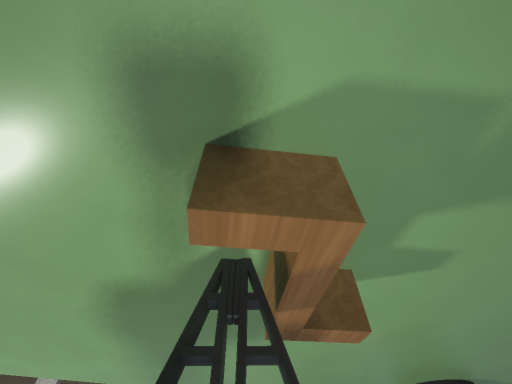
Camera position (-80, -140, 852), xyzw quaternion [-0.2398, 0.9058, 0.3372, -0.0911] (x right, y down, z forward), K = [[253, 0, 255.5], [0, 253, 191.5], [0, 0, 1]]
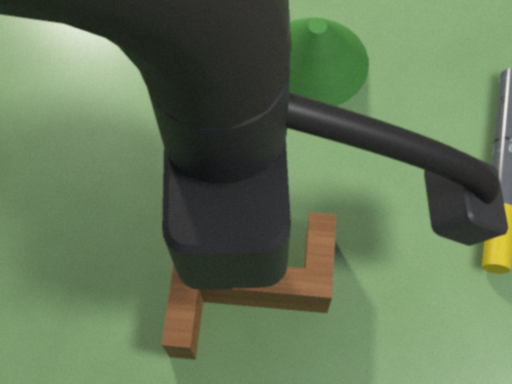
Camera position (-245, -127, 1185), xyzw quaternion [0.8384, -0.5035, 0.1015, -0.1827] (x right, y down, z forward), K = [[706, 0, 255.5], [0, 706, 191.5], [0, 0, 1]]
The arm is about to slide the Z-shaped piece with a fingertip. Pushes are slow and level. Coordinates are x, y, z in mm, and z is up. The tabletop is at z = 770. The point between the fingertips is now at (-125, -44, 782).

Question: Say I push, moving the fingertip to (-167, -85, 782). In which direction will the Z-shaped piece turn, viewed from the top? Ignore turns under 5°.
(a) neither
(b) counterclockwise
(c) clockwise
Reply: b
